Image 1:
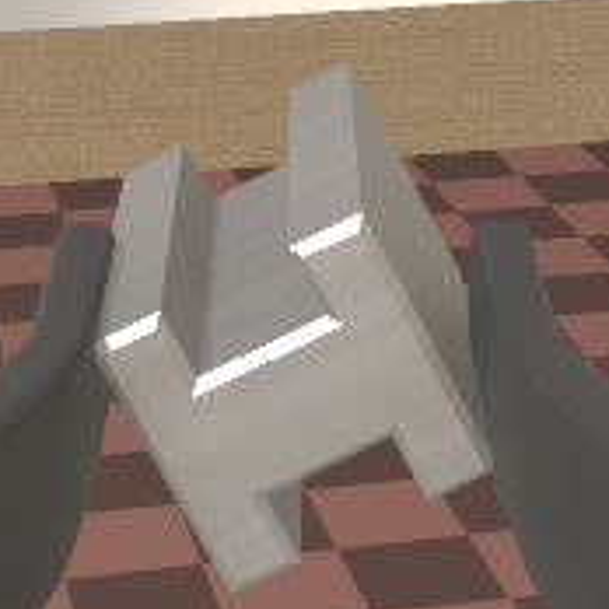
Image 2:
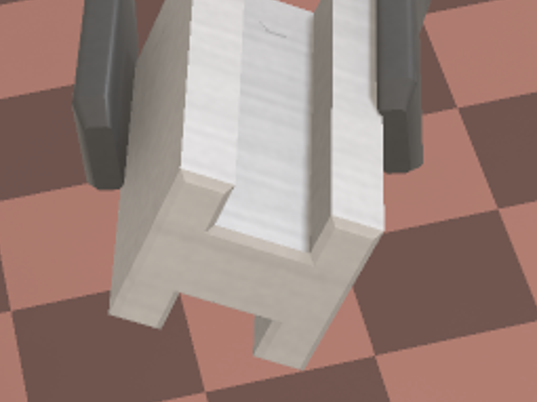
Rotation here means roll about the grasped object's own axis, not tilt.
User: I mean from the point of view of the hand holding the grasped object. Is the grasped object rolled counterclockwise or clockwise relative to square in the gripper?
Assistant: Counterclockwise
